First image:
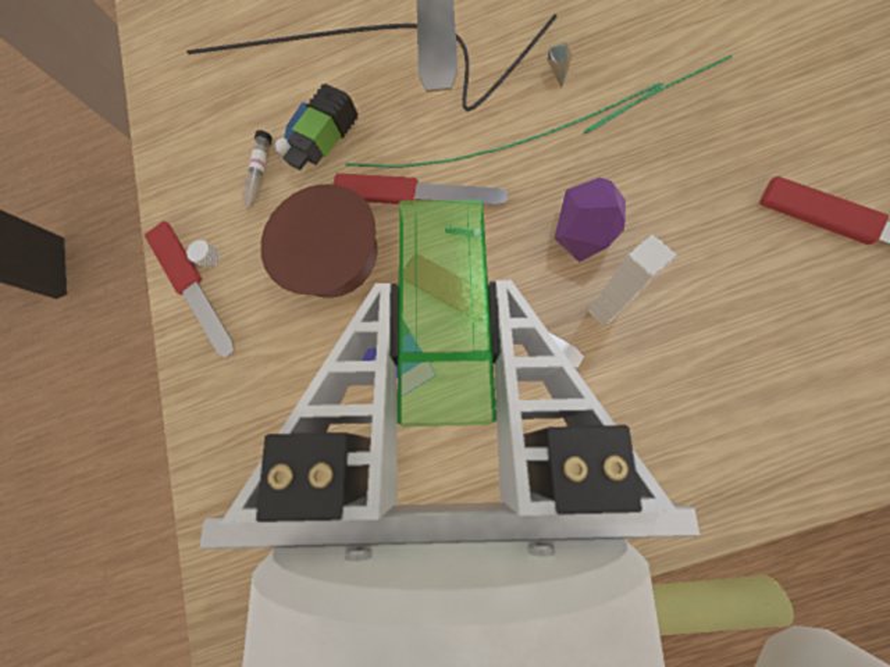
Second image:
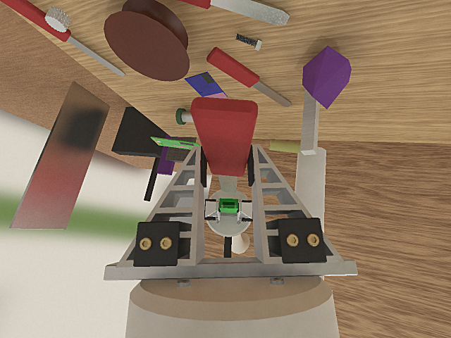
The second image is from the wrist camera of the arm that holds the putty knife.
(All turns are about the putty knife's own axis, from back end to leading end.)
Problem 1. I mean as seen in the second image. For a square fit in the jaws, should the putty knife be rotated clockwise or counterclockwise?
Counterclockwise
